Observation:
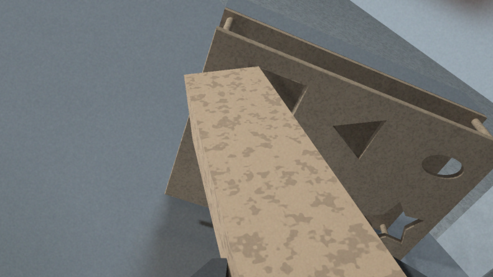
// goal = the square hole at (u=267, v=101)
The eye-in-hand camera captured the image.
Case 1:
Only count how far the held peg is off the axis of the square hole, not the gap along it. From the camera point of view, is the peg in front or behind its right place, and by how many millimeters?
In front, 16 mm

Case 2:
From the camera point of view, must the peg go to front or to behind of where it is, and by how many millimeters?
To behind, 16 mm

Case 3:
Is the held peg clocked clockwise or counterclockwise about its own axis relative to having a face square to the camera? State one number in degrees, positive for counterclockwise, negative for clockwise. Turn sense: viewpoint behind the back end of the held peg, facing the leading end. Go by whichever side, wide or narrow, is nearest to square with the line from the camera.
-17

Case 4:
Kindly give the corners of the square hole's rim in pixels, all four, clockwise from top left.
(250,64), (306,86), (282,133), (230,114)

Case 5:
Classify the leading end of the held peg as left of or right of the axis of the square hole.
Left

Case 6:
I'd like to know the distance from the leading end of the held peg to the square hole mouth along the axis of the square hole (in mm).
41

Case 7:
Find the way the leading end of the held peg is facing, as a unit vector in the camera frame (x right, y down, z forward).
[-0.26, -0.59, 0.77]

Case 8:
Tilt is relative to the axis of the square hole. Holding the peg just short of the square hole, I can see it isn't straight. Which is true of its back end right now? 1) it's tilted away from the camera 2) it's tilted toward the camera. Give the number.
2

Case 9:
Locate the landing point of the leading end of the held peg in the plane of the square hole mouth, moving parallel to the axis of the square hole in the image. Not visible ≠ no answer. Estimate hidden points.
(233,69)

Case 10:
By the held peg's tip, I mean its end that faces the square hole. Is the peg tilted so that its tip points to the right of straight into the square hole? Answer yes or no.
no

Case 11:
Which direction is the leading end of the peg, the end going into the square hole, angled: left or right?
left

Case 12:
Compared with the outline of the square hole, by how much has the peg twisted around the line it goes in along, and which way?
Anticlockwise, 21°.

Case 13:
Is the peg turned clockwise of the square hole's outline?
No.

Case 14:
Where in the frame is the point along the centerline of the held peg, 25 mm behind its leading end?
(236,132)

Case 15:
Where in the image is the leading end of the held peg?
(224,104)
